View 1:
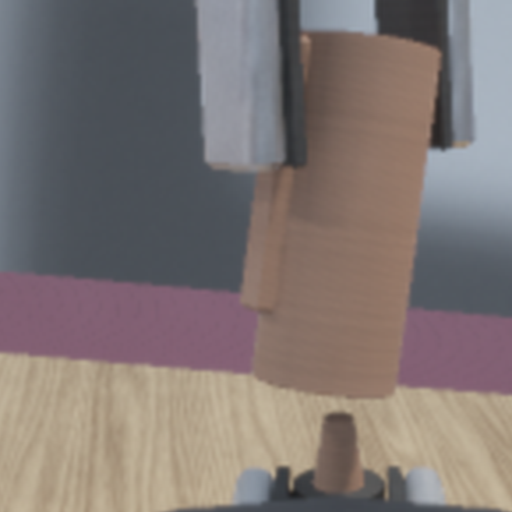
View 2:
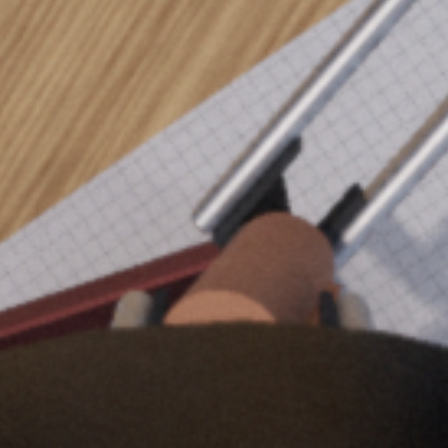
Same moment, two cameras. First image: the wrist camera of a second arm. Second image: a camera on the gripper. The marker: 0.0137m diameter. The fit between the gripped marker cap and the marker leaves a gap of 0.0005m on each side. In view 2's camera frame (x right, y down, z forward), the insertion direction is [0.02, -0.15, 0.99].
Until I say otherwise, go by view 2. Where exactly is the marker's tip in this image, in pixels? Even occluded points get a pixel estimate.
[257, 266]
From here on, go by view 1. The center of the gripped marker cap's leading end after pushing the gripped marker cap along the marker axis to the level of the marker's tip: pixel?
[323, 428]
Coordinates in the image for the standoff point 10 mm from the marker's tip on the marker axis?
[338, 343]
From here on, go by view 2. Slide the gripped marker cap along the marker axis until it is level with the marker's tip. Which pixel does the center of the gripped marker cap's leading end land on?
[281, 256]
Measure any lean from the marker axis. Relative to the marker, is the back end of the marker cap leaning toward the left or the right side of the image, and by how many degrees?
Toward the left side, 12.7 degrees
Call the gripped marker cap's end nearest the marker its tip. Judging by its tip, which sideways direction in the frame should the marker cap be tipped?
Left
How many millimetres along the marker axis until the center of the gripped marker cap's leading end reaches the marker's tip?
6 mm
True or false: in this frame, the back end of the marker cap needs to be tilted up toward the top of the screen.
True
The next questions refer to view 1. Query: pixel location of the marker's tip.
[338, 417]
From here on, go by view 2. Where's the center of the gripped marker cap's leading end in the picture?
[282, 263]
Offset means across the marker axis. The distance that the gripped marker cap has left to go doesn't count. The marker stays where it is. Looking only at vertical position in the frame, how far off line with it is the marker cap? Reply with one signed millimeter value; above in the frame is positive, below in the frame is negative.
+2 mm
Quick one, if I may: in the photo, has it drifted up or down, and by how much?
Up, 2 mm
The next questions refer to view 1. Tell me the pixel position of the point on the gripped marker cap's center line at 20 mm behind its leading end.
[344, 226]
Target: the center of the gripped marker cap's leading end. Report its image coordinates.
[323, 385]
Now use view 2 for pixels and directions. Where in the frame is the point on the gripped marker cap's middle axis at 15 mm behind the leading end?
[264, 290]
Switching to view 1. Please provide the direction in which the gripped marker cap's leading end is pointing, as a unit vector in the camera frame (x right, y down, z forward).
[-0.13, 0.99, 0.08]
